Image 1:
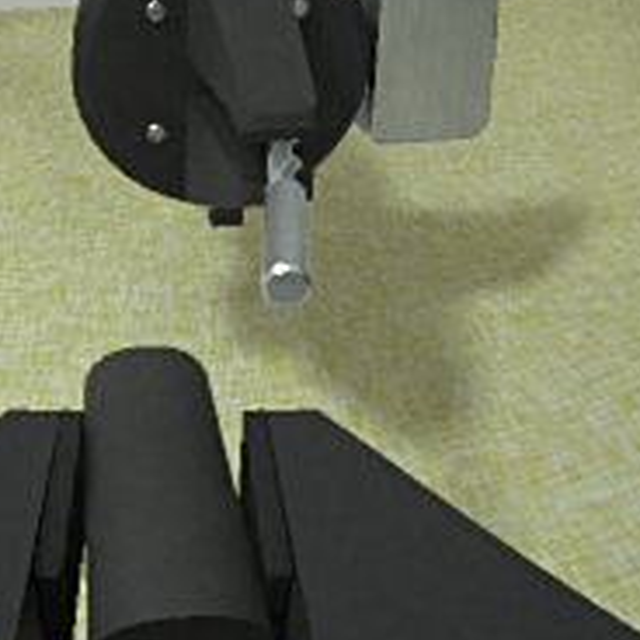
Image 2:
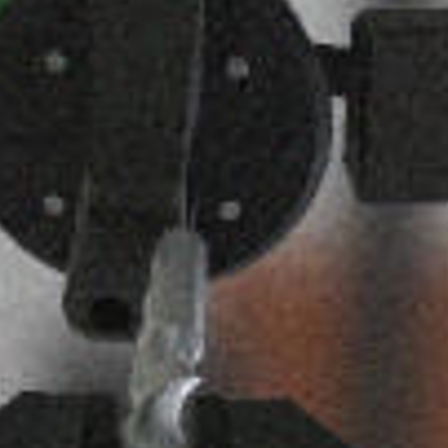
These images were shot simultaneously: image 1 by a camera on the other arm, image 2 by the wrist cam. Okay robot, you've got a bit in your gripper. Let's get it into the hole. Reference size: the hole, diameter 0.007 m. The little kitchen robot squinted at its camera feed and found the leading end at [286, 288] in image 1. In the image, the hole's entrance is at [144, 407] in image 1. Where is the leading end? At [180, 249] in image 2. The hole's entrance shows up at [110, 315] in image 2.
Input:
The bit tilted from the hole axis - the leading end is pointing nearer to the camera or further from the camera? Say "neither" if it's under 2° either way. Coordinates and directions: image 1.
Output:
nearer
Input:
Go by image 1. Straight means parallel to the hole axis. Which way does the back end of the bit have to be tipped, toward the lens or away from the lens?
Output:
Toward the lens
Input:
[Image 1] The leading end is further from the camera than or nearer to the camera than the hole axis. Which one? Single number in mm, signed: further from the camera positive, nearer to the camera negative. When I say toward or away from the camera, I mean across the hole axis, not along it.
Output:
-5.2
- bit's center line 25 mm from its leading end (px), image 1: [285, 216]
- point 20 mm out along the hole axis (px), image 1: [134, 324]
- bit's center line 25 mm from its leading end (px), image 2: [173, 316]
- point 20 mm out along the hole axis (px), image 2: [102, 394]
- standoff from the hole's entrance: 11.3 mm
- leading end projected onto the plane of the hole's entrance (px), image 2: [180, 210]
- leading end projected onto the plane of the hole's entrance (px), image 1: [306, 333]
